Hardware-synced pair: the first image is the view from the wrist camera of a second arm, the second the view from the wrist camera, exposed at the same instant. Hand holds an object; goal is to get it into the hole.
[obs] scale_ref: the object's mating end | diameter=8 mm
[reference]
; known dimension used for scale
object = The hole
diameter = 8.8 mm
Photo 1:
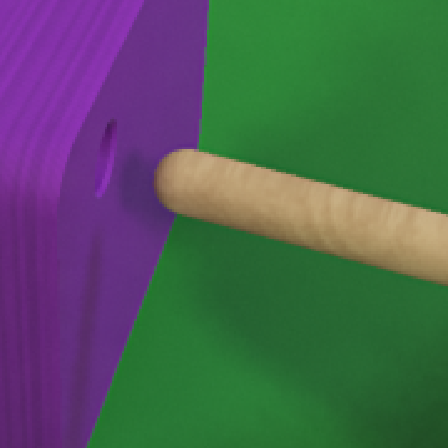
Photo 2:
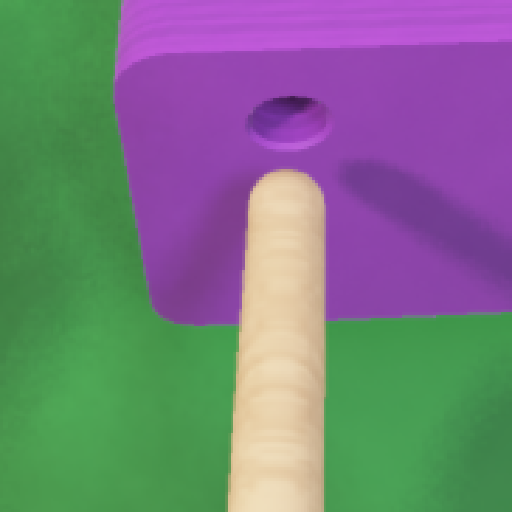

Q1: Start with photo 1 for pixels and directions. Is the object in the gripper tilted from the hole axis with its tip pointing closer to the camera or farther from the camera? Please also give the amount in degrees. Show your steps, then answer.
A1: If it were straight, the object would be seen about 80° from end-on
It's seen about 76° from end-on
Its back end leans 80 - 76 = 4° closer to the camera, so its tip points farther from the camera
Final answer: Farther, 4°

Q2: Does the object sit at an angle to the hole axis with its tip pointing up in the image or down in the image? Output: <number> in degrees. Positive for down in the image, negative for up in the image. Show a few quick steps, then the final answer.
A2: Tip at [155, 173]
30 mm back along its center line: [395, 237]
If it were straight, that would be at [399, 222]
The difference has a component of 14.9 px down in the image
At about 8.47 px/mm, that's 14.9 / 8.47 = 1.8 mm
Its back end leans asin(1.8 / 30) = 3° that way, so its tip points up in the image
Final answer: -3
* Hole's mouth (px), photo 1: [106, 158]
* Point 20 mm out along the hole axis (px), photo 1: [264, 189]
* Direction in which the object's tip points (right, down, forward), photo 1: [-0.94, -0.25, 0.23]
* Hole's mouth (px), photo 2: [289, 124]
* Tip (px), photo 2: [287, 176]
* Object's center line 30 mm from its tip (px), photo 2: [276, 474]
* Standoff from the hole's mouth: 6.5 mm
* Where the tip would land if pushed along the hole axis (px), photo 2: [284, 126]
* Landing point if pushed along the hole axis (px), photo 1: [104, 163]

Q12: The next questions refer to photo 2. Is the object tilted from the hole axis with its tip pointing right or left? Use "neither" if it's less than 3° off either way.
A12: Right

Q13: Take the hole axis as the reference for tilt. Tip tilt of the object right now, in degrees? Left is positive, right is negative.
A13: -5°
